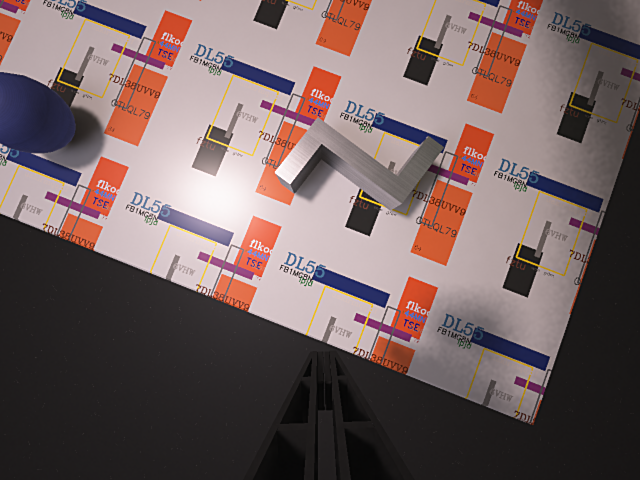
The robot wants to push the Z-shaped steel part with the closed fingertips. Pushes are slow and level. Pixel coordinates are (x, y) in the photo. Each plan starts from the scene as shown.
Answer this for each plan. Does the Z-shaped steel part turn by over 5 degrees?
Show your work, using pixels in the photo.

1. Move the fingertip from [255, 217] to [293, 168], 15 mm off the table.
Center of mass: [356, 167]
Looking along the push, its line passes 43 mm left of the center of mass.
Pushing on the left turns it clockwise.
Answer: Yes.

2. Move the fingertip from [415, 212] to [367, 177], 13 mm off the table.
Center of mass: [356, 167]
The line of the push goes through the center of mass.
That leaves almost no lever to turn it.
Answer: No.
